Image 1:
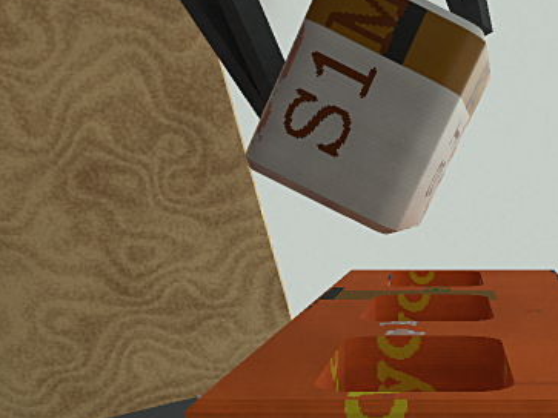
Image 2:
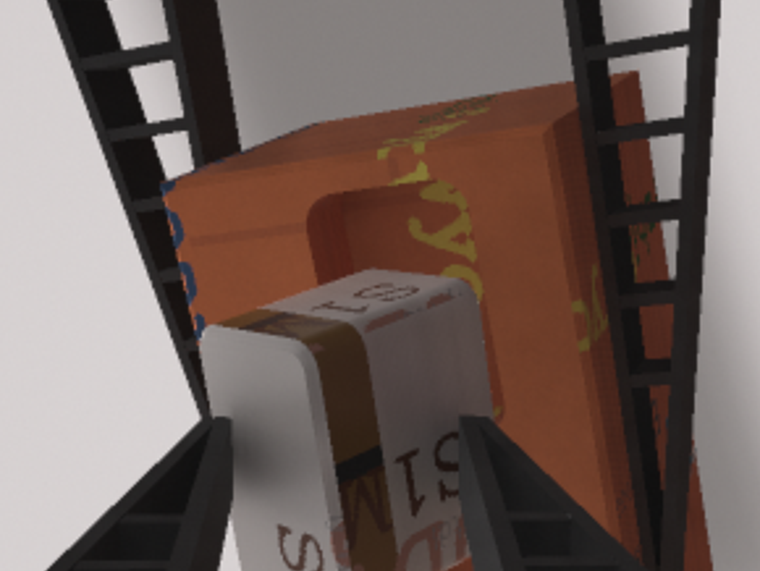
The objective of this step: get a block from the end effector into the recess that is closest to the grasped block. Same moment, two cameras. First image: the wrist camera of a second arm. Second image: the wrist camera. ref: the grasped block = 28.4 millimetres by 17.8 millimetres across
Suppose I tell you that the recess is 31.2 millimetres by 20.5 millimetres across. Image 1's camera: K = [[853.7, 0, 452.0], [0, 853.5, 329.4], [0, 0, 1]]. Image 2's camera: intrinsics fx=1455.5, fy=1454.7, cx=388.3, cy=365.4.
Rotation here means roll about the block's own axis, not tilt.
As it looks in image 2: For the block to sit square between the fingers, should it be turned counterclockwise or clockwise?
clockwise
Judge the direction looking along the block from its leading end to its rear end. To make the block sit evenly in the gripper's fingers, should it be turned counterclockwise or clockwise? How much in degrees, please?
13° counterclockwise
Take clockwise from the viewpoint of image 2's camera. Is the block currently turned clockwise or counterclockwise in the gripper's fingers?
counterclockwise
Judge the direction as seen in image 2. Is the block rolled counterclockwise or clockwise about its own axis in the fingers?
counterclockwise
